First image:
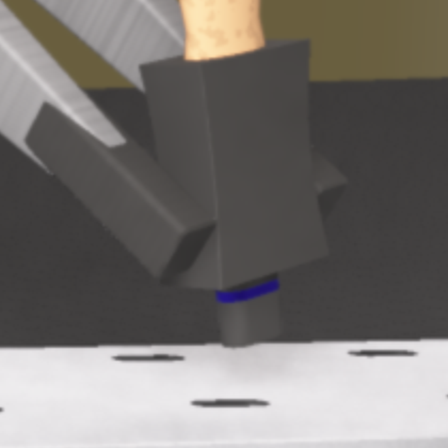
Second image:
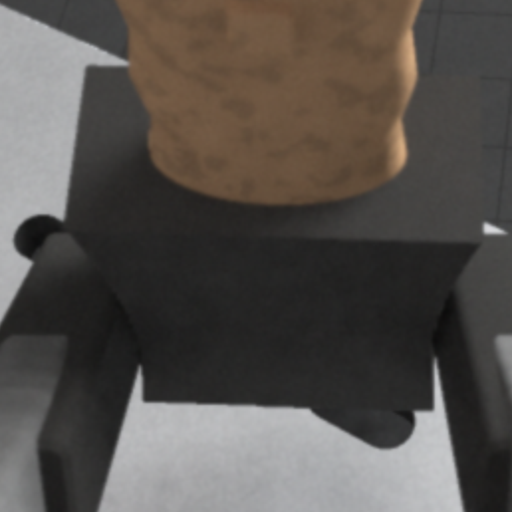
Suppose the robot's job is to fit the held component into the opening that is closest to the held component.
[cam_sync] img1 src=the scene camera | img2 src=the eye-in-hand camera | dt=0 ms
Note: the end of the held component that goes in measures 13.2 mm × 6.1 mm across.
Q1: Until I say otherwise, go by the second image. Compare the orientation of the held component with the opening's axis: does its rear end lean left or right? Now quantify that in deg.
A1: Right, 5.7°
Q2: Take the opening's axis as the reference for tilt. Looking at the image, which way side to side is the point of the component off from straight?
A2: Left
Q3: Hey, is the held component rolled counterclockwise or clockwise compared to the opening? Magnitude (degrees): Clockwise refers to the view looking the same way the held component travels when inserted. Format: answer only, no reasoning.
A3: Counterclockwise, 29.8°
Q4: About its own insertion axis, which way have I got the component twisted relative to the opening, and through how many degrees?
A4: Counterclockwise, through 29.8 degrees.
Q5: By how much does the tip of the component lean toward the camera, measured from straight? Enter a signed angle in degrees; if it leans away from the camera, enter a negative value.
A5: -5.5°
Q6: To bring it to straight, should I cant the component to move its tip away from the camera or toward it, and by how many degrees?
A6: Tip toward the camera, 5.5°
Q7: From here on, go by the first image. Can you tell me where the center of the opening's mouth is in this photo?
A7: (230, 403)
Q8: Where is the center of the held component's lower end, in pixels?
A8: (252, 339)
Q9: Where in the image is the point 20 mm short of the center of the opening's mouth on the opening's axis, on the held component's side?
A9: (234, 285)
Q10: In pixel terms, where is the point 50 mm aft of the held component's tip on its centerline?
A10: (224, 47)
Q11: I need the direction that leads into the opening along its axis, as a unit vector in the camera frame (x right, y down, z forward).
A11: [-0.02, 0.99, 0.13]
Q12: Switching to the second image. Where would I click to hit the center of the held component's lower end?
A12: (293, 383)
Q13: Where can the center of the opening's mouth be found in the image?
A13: (360, 407)
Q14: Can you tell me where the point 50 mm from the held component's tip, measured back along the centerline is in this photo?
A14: (277, 145)
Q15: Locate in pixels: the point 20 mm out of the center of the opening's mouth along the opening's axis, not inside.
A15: (342, 335)
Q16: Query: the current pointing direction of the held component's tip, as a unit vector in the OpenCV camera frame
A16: [0.00, 0.40, 0.92]
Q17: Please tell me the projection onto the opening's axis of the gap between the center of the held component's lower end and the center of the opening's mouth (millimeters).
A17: 10.0 mm
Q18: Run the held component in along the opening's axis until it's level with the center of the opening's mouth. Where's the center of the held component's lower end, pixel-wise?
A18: (305, 416)
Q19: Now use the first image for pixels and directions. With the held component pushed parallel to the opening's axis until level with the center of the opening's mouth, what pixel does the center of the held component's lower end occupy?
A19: (249, 397)
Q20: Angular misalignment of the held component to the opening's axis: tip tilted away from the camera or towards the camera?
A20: Away
